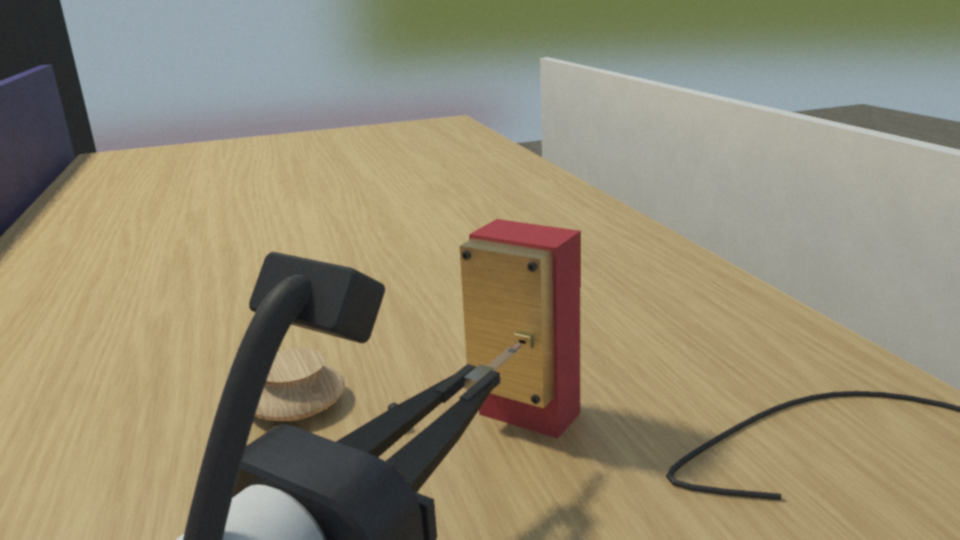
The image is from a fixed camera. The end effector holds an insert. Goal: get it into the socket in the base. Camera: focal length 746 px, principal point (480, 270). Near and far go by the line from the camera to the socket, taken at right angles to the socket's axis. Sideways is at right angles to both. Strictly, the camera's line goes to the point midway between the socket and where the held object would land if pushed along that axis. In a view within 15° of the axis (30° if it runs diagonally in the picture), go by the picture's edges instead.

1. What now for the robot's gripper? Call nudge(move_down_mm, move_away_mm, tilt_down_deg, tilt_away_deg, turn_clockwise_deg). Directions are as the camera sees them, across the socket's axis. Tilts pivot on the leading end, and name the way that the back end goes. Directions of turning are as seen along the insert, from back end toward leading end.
nudge(0.0, 0.0, 0, 0, 0)
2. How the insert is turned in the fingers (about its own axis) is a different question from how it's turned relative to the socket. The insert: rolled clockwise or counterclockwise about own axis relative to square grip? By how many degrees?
Can't tell exactly from this view: somewhere between 14 deg clockwise and 30 deg counterclockwise. I'd look again from closer, or from another side.
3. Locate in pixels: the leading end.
(518, 344)
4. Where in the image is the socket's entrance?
(522, 341)
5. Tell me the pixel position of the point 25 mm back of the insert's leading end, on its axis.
(498, 361)
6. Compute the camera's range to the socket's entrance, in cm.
47.8 cm
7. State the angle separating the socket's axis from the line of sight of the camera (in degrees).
39
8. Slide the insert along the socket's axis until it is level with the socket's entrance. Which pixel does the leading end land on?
(522, 341)
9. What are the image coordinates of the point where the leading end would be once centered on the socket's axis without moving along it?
(518, 344)
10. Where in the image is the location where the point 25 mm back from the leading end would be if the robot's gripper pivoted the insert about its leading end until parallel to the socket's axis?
(498, 361)
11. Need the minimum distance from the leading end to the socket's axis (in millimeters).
0
